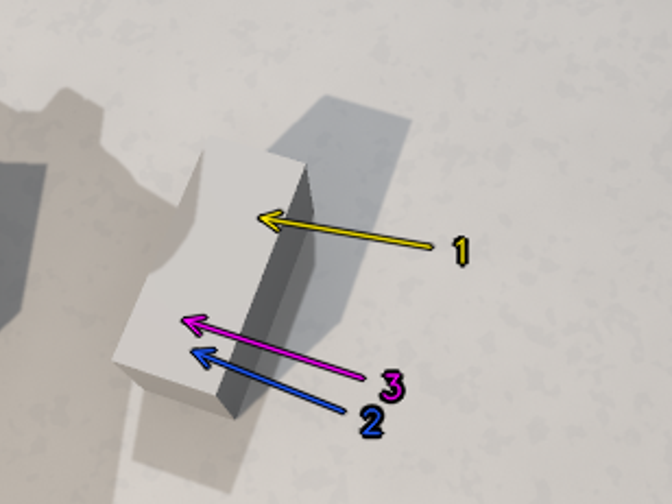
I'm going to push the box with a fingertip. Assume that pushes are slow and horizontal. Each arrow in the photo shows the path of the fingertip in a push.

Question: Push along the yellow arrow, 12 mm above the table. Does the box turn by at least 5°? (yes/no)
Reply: yes
